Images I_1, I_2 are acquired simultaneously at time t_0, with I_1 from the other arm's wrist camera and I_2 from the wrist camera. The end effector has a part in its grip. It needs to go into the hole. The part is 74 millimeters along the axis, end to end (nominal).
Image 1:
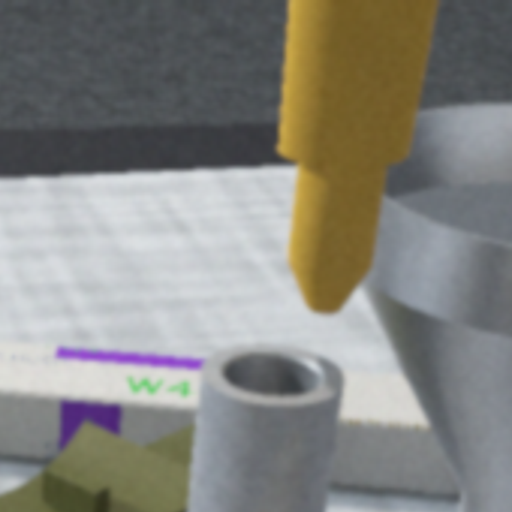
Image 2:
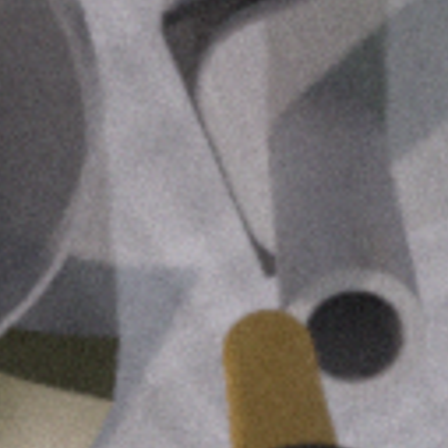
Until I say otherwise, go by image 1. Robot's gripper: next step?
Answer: Tilt the part's rear end 3.3 degrees farther from the camera, pivoting on its tip. Move the part 4.4 mm left and 8.9 mm closer to the camera. Then guide it straight in.
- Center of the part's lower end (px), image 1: (323, 306)
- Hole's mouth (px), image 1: (272, 373)
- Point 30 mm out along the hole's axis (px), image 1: (308, 72)
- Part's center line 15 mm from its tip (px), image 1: (342, 166)
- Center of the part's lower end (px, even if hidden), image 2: (262, 328)
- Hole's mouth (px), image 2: (354, 336)
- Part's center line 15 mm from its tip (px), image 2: (276, 398)
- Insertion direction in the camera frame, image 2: [-0.01, -0.46, 0.89]
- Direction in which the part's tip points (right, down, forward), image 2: [-0.07, -0.45, 0.89]
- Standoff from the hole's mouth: 4.1 mm
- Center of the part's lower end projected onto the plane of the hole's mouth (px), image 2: (261, 310)
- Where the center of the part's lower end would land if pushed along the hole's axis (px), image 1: (318, 343)
